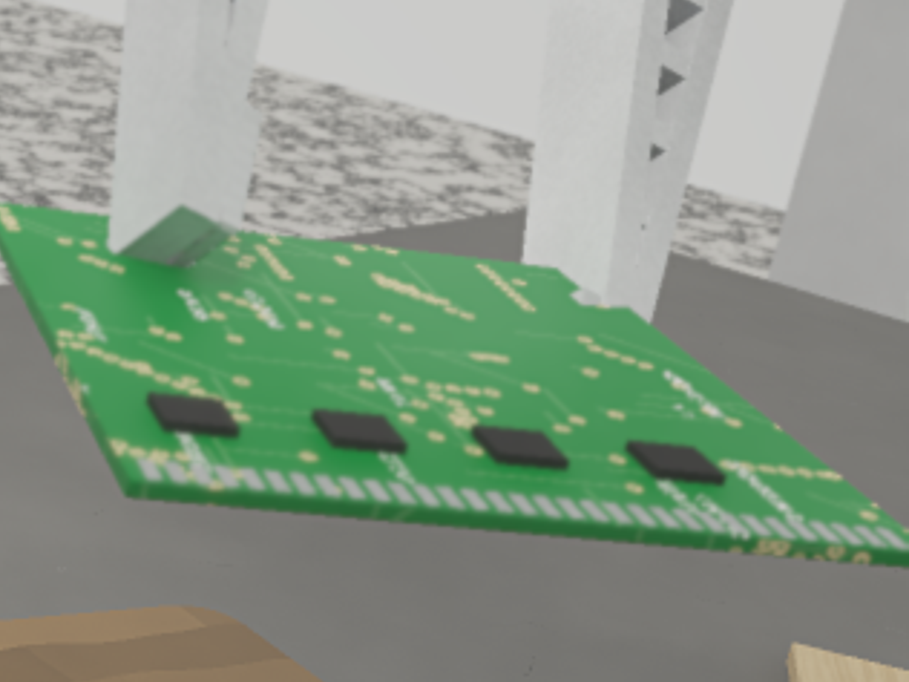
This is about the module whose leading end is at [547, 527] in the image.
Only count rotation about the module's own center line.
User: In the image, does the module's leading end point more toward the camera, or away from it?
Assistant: Toward

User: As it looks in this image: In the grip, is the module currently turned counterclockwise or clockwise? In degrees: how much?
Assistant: Counterclockwise, 20 degrees

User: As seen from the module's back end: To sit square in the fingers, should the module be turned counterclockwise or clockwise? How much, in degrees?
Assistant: Counterclockwise, 20 degrees
